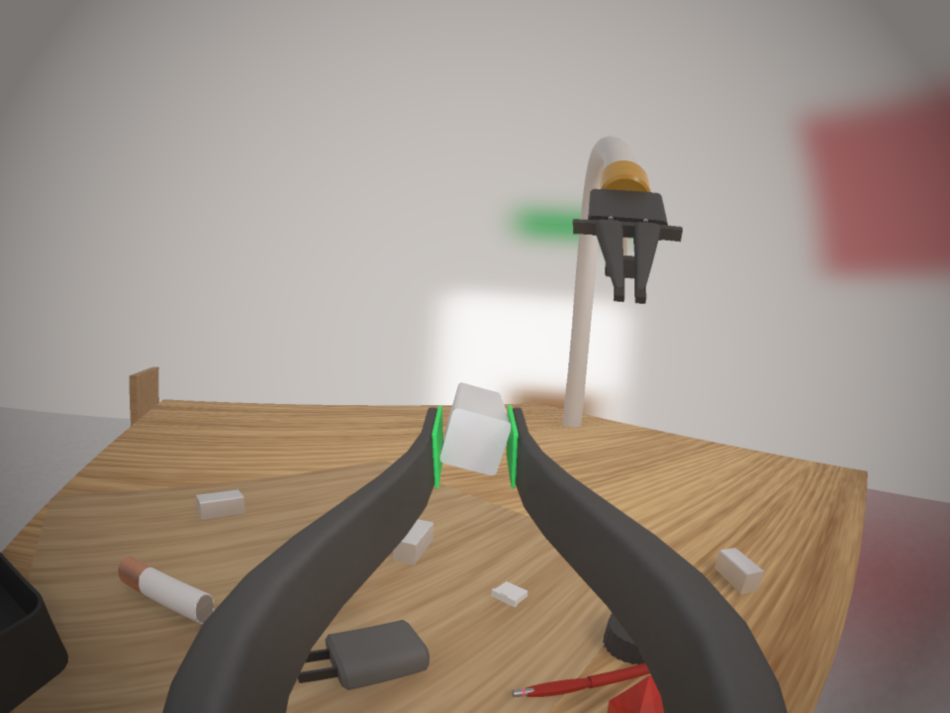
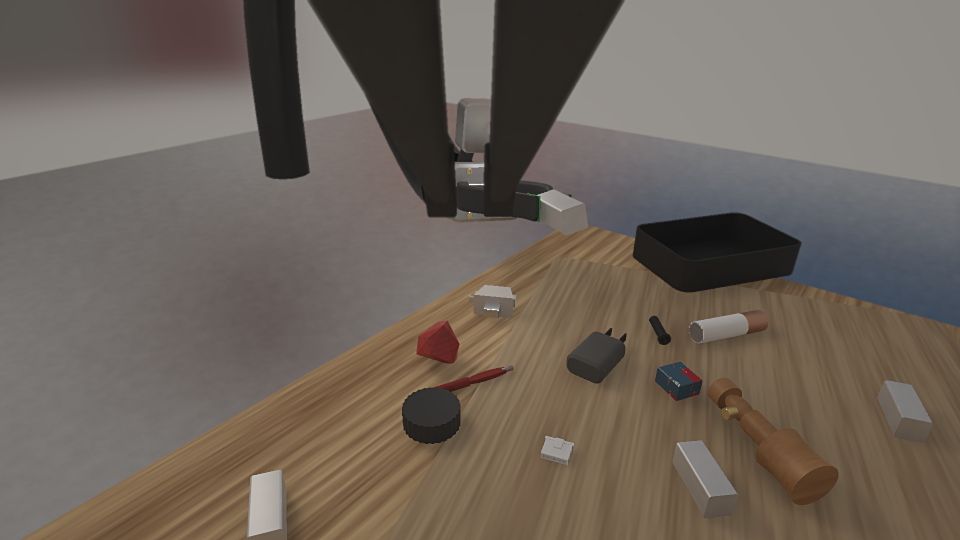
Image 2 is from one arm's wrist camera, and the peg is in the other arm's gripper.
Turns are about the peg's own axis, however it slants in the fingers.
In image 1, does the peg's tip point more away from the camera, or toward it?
away
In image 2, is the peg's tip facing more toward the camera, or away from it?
toward
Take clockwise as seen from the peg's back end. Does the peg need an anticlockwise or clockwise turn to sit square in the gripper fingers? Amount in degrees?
anticlockwise, 16 degrees
